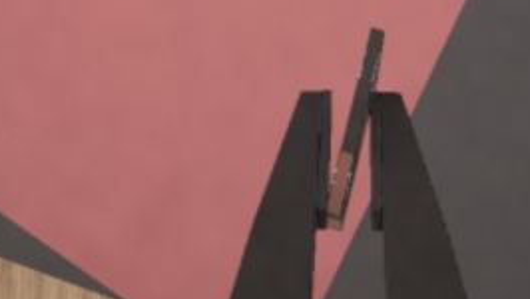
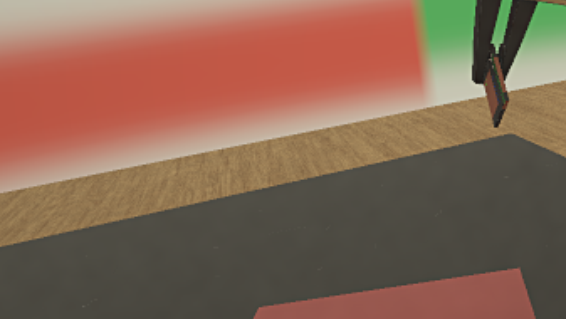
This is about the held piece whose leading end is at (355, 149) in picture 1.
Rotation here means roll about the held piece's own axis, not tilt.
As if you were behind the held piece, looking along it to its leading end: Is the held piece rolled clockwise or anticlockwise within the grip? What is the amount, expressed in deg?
clockwise, 14.8°
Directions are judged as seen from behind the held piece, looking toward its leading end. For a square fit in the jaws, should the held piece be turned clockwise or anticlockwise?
anticlockwise
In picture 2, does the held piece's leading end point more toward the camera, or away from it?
toward
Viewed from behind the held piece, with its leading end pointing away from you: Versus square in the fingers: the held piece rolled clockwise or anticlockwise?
clockwise
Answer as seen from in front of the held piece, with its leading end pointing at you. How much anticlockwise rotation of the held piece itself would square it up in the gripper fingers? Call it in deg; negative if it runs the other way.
-14.8
